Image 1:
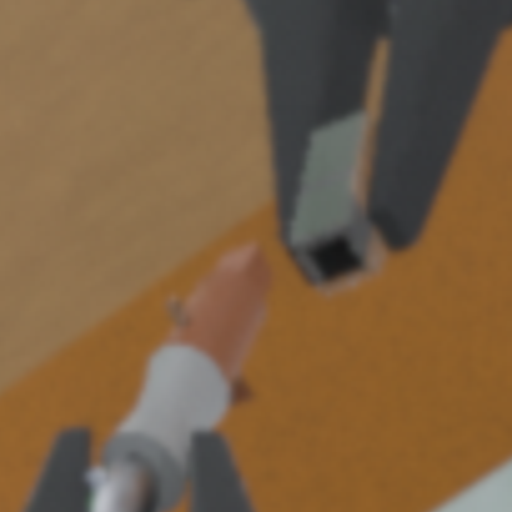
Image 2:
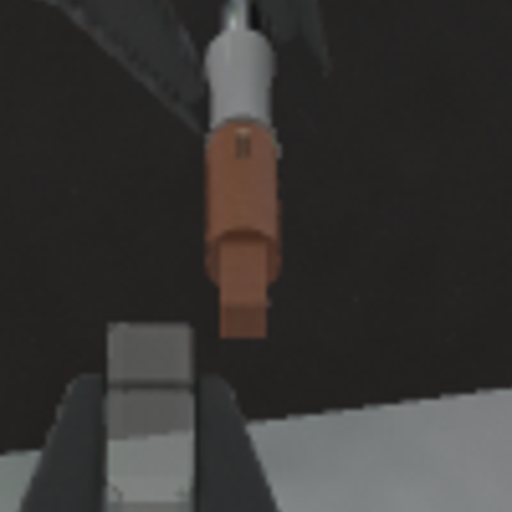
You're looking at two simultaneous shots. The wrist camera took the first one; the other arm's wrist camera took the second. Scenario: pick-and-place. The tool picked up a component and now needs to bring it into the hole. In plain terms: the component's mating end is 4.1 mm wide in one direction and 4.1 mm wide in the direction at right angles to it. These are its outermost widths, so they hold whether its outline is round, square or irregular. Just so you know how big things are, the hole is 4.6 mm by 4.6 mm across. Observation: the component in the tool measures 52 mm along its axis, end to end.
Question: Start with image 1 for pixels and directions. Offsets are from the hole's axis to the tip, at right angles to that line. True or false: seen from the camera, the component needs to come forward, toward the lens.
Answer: True
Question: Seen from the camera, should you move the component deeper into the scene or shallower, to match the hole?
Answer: Shallower
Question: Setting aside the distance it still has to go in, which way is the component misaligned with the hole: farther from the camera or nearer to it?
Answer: Farther
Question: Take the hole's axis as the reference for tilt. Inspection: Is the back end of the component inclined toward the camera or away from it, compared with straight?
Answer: The back end is inclined 6° toward the camera.
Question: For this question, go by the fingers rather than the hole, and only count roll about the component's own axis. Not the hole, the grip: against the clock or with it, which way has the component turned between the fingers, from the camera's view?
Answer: against
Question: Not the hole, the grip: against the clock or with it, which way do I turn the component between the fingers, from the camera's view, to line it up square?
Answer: with
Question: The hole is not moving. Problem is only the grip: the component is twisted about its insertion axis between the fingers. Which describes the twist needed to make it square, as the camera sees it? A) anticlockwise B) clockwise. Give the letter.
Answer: B
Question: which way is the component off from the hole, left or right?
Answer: left
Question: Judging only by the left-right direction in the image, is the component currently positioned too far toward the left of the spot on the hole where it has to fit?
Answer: Yes
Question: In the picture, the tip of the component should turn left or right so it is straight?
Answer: left
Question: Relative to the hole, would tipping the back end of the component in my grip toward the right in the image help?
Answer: Yes
